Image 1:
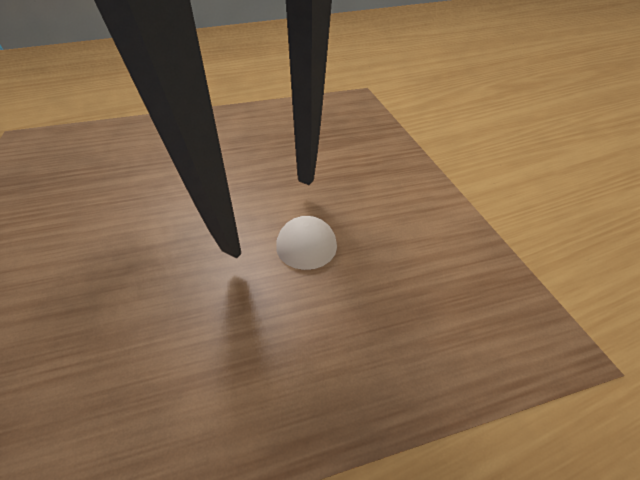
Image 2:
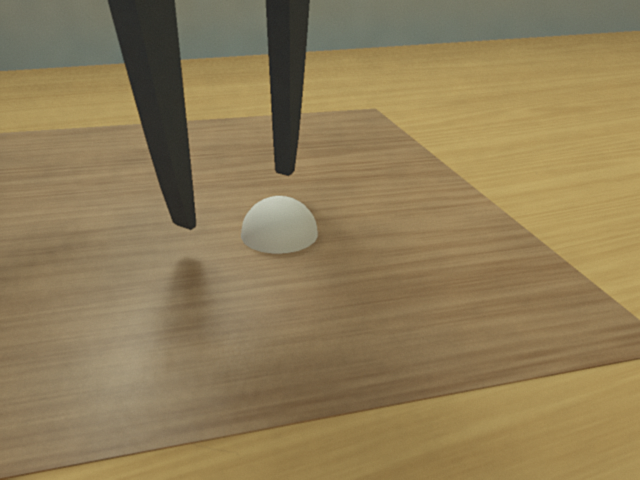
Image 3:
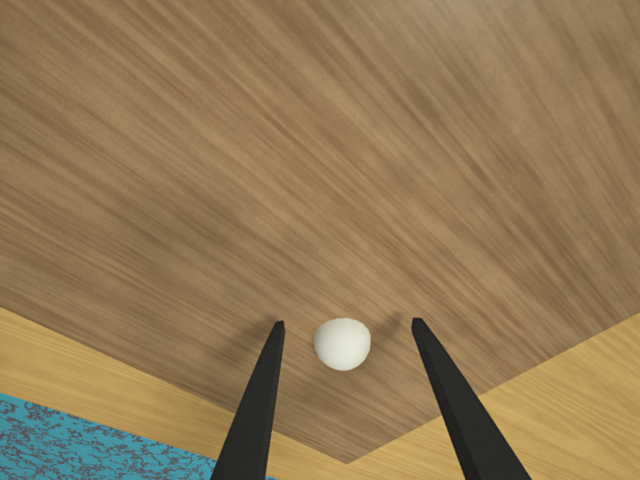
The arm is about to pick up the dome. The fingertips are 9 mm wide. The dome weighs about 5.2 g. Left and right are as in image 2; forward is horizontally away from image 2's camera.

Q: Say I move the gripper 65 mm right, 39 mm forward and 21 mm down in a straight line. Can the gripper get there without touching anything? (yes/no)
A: no
